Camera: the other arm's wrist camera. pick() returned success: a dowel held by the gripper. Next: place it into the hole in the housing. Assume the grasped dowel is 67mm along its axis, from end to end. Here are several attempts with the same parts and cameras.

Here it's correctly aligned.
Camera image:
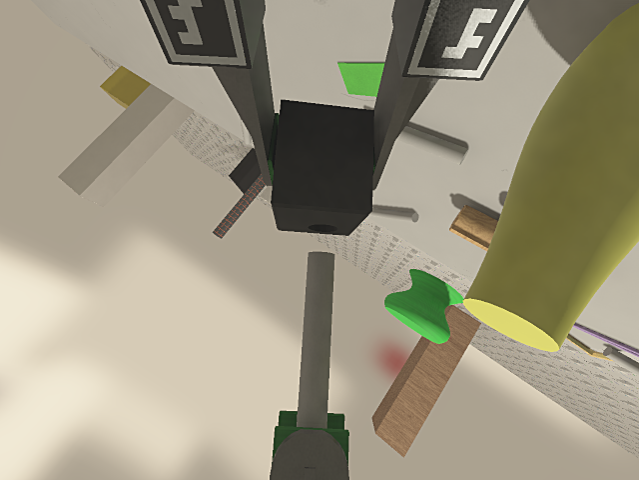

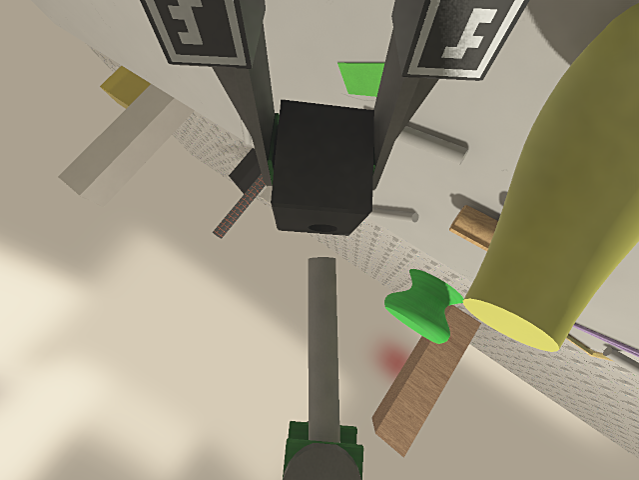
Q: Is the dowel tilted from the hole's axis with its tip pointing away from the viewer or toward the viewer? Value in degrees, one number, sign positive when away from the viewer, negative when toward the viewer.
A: 0
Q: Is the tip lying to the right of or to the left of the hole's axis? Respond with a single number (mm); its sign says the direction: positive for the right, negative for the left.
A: 0.2
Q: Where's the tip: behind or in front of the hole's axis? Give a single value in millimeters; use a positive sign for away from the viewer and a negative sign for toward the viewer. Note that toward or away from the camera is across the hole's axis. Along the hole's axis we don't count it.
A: -2.8
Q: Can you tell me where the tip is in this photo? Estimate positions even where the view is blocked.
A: (321, 259)
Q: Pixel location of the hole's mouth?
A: (322, 228)
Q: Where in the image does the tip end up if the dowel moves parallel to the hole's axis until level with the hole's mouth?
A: (323, 226)

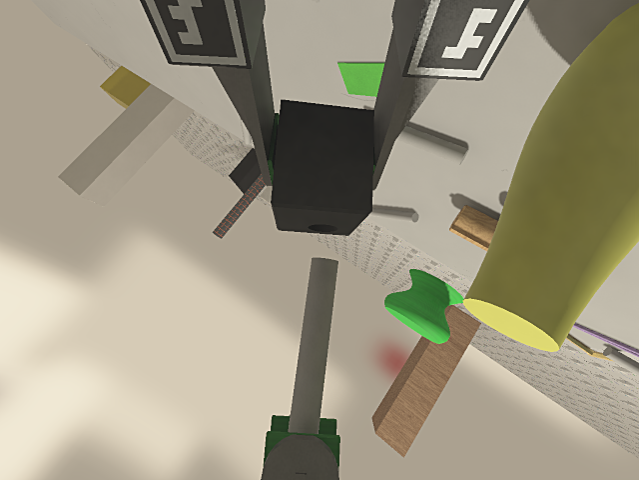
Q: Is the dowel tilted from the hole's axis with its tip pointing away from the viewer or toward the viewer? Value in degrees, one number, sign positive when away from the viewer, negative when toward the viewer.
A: -1
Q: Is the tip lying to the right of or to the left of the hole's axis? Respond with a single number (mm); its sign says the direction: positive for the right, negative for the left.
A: 1.4
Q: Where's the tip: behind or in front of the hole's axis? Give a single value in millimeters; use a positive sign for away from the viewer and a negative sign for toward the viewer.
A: 0.1
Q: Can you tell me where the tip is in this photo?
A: (325, 259)
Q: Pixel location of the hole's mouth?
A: (322, 228)
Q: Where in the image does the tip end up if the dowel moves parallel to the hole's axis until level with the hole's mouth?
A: (326, 228)

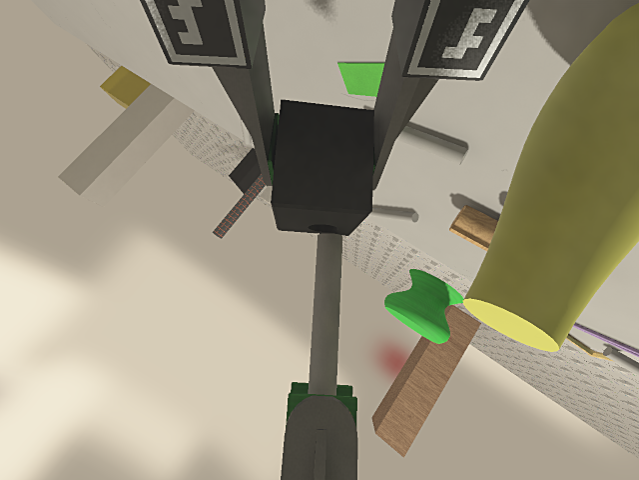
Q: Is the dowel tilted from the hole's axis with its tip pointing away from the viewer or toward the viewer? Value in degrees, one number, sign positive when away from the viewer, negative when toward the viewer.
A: 0
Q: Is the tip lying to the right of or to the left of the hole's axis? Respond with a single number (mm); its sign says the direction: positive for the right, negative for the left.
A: 2.8
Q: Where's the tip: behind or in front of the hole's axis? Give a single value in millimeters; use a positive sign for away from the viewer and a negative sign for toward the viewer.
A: 4.6
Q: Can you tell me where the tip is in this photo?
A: (330, 236)
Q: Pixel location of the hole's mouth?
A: (322, 228)
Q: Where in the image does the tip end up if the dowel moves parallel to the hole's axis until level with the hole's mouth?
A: (330, 231)

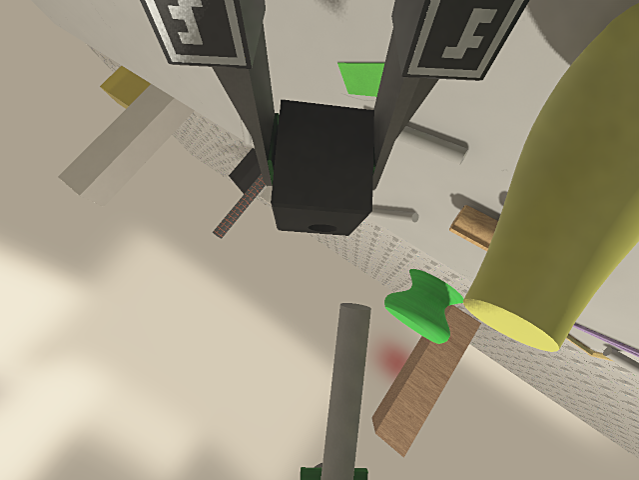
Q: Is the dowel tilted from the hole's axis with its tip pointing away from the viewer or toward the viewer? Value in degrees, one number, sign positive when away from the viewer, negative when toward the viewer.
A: -9
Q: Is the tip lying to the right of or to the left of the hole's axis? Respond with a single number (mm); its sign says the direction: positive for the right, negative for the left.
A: 11.8
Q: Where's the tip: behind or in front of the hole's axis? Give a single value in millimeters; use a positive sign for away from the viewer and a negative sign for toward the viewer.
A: -8.0
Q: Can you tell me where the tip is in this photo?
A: (355, 306)
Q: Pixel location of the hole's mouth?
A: (322, 228)
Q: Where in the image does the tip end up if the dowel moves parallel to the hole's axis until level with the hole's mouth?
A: (358, 223)

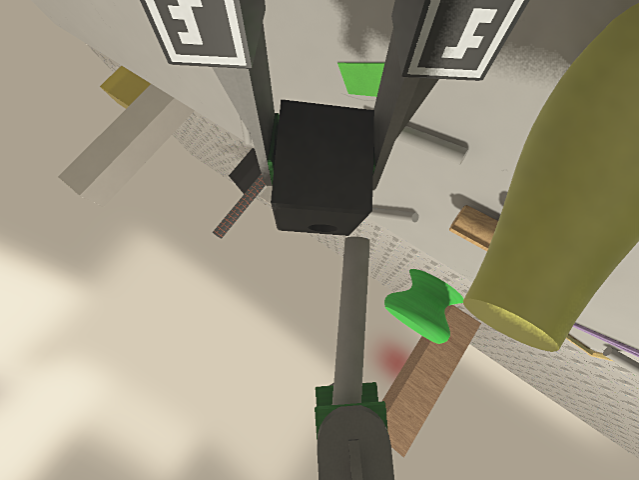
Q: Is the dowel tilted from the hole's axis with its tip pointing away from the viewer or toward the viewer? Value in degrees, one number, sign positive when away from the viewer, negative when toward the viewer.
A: 2
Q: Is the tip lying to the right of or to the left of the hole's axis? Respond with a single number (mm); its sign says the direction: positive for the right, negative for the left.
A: 12.7
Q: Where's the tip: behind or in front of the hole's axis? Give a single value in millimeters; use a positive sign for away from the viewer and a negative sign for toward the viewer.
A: 6.9
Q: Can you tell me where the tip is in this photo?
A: (357, 239)
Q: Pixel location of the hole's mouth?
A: (322, 228)
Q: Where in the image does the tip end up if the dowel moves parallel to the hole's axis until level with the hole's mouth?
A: (357, 234)

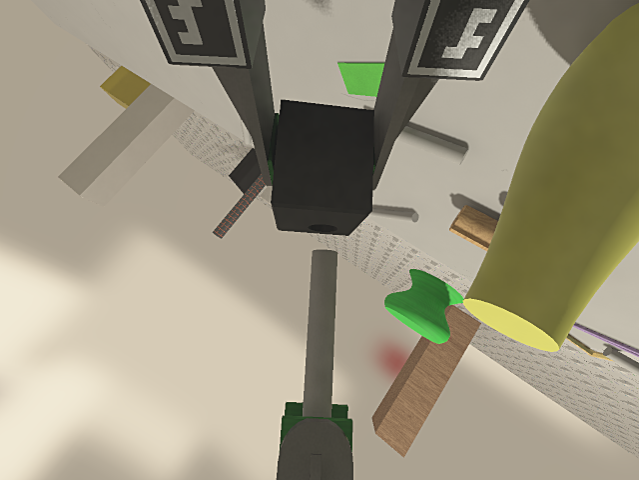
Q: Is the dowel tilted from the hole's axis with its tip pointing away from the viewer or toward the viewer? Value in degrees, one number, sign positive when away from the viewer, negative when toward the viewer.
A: 1
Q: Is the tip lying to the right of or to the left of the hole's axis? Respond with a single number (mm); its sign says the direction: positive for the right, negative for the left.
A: 1.2
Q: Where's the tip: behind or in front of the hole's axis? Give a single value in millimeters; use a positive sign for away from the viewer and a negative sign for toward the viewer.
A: 4.3
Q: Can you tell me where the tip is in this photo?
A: (324, 251)
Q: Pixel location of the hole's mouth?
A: (322, 228)
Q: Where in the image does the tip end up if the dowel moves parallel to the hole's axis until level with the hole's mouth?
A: (326, 231)

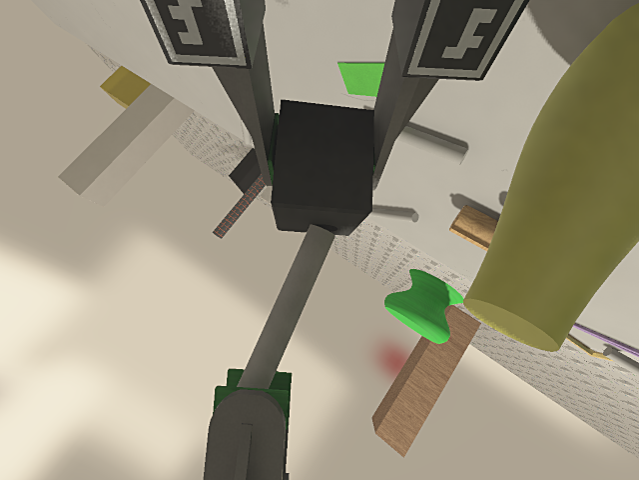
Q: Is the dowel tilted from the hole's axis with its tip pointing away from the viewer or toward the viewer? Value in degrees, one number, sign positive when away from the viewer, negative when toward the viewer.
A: -5
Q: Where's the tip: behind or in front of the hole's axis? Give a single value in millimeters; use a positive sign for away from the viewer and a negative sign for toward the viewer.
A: -4.2
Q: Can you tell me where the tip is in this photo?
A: (322, 230)
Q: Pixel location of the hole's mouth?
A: (322, 228)
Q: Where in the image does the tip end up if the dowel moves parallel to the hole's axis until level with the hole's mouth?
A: (323, 225)
